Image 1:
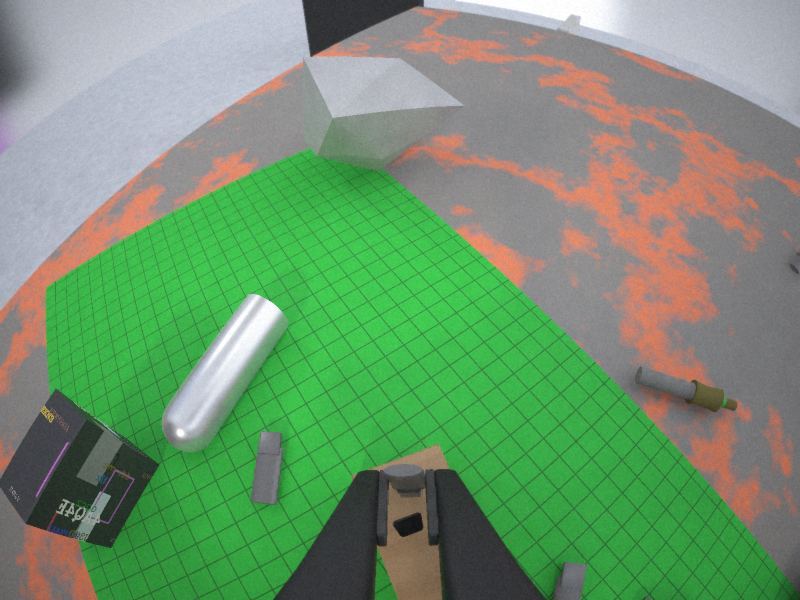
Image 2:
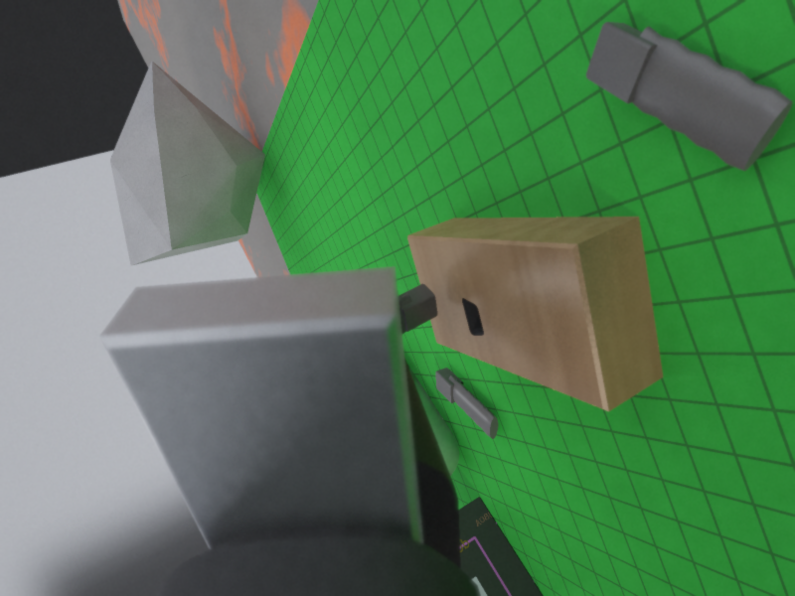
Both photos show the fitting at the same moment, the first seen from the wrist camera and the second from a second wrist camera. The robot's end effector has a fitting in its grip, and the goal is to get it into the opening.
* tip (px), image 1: x=410, y=489
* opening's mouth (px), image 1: x=409, y=525
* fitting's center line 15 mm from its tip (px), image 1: x=406, y=479
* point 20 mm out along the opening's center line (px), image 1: x=408, y=517
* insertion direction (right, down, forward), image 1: [0.03, 0.60, 0.80]
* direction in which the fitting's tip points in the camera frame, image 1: [0.10, 0.59, 0.80]
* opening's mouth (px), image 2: x=473, y=318
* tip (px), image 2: x=430, y=301
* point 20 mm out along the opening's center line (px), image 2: x=397, y=354
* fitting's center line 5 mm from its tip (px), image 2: x=413, y=310
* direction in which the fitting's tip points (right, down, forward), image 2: [0.84, -0.42, 0.35]
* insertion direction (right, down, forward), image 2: [0.85, -0.36, 0.38]
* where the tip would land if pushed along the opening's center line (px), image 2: x=445, y=294
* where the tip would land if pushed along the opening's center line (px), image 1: x=411, y=492

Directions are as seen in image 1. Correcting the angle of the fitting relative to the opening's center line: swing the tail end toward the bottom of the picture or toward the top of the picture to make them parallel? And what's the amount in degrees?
1° up

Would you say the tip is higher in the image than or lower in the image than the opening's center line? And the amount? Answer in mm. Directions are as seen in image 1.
10.8 mm higher

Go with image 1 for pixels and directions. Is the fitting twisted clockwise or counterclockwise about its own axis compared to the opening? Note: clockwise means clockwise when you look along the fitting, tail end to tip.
clockwise

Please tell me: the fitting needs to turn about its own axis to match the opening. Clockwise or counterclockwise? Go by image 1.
counterclockwise
